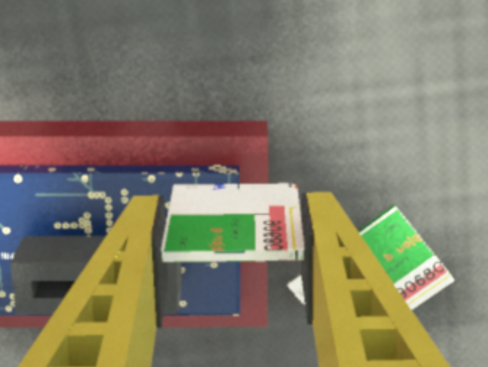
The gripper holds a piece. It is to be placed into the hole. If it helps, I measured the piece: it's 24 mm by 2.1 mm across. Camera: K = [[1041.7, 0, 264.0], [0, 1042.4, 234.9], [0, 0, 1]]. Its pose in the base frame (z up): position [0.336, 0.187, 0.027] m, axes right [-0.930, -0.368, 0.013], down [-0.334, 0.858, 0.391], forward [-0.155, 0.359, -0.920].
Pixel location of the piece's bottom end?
[235, 189]
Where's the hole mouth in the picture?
[94, 289]
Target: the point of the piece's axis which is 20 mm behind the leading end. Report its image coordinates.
[233, 228]
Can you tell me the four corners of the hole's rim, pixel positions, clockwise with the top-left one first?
[31, 280], [157, 280], [158, 298], [32, 298]
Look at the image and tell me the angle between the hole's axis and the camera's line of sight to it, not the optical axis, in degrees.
27.2
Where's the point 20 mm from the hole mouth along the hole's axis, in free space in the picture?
[80, 335]
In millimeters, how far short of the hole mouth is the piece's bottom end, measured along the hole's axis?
3 mm
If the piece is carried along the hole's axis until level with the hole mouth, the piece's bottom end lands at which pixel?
[235, 184]
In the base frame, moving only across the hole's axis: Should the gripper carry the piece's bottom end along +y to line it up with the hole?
yes
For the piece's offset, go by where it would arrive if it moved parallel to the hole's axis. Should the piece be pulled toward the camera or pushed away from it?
pushed
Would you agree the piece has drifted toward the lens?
Yes
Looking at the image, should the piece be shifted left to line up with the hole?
Yes
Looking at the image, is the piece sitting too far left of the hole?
No
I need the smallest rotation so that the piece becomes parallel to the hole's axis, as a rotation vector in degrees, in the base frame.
[0, 0, 0]
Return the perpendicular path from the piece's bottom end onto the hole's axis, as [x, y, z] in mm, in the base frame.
[18.8, 32.1, 0.0]
